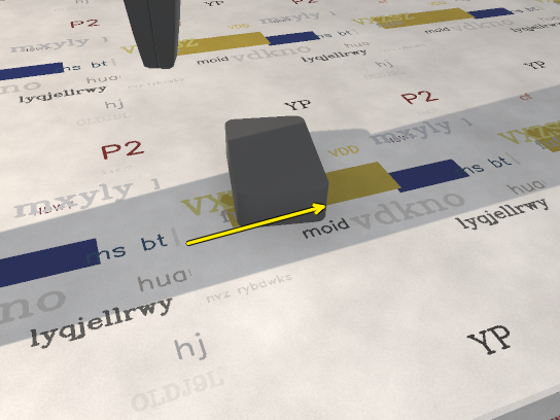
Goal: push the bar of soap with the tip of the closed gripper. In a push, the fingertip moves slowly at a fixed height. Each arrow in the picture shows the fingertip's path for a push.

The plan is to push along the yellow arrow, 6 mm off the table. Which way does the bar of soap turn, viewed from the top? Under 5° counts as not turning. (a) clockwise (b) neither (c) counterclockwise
c
